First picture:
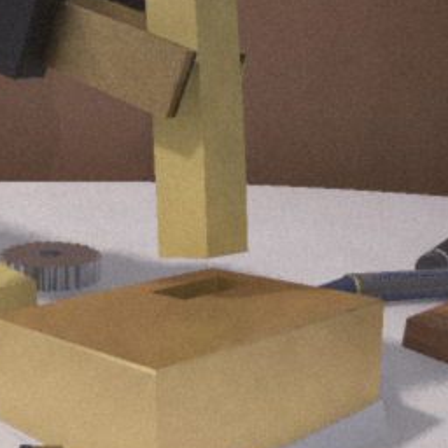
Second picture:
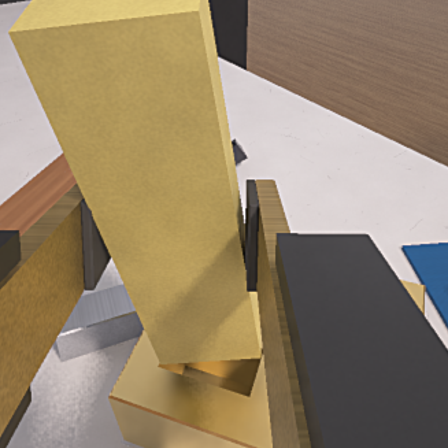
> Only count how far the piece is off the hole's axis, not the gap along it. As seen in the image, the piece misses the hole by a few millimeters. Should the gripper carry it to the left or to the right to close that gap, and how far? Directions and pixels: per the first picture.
To the left, 1 mm

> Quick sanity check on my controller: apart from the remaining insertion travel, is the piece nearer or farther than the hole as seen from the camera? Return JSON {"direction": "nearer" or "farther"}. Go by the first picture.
{"direction": "nearer"}

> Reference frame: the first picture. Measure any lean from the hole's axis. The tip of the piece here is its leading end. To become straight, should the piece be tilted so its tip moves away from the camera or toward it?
It should be tilted so its tip moves away from the camera.

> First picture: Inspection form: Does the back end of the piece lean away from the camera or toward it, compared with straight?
The back end leans 6° away from the camera.
